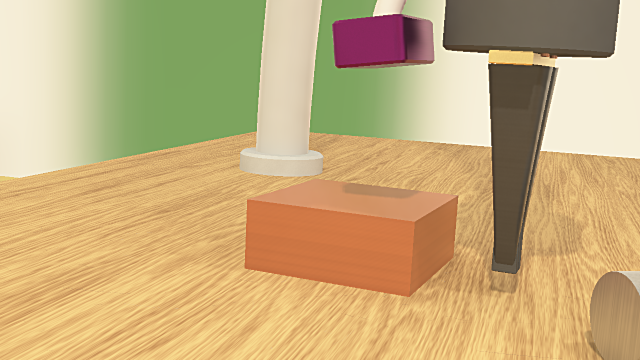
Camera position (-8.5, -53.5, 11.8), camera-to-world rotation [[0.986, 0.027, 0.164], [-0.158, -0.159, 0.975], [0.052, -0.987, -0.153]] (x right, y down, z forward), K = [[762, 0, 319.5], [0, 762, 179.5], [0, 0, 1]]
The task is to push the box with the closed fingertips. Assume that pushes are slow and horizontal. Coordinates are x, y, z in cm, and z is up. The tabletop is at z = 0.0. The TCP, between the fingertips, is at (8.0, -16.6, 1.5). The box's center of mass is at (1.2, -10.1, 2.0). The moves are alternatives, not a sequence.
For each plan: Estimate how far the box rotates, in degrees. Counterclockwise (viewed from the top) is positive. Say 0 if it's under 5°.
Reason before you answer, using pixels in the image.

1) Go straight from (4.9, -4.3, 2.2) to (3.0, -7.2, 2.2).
Center of mass: (356, 230)
Path: (391, 209) to (375, 218)
The line of the push goes through the center of mass.
That leaves almost no lever to turn it.
Answer: 0

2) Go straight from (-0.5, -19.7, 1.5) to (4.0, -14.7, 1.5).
Center of mass: (356, 230)
Path: (362, 286) to (422, 259)
Looking along the push, its line passes 5.1 cm right of the center of mass.
Pushing on the right turns it counterclockwise.
Answer: 23

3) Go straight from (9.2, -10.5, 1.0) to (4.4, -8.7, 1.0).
Center of mass: (356, 230)
Path: (484, 249) to (401, 241)
Looking along the push, its line passes 2.4 cm right of the center of mass.
Pushing on the right turns it counterclockwise.
Answer: 11

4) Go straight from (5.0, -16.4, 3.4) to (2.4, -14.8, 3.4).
Center of mass: (356, 230)
Path: (453, 232) to (397, 224)
Looking along the push, its line passes 3.3 cm left of the center of mass.
Pushing on the left turns it clockwise.
Answer: -9

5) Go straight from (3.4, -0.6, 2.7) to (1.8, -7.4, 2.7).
Center of mass: (356, 230)
Path: (359, 192) to (357, 210)
Looking along the push, its line passes 0.1 cm right of the center of mass.
That leaves almost no lever to turn it.
Answer: 0

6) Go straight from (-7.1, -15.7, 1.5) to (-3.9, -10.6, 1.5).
Center of mass: (356, 230)
Path: (217, 262) to (271, 239)
Looking along the push, its line passes 4.0 cm left of the center of mass.
Pushing on the left turns it clockwise.
Answer: -15
